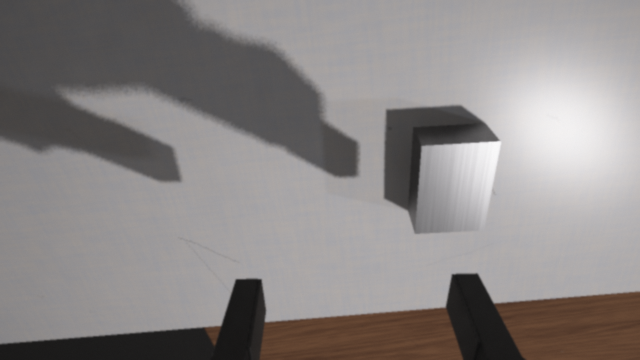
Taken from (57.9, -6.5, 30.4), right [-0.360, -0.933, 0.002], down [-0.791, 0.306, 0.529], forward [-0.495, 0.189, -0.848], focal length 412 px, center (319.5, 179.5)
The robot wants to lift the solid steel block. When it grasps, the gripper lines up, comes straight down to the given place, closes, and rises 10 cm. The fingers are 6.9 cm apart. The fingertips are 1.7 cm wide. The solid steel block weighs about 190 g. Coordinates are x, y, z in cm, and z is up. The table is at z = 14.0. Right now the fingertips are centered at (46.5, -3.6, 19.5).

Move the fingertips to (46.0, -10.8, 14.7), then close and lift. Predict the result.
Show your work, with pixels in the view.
Open fingertips: (426, 176) and (581, 172)
Their height above the table: 0.7 cm
Way in: a finger hits the solid steel block at (428, 206).
Answer: A finger hits the solid steel block on the way in.

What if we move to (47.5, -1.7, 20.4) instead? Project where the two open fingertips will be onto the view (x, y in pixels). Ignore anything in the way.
(201, 307) and (396, 303)

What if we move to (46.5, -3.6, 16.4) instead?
(272, 240) and (429, 236)

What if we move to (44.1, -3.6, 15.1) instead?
(294, 257) and (434, 254)
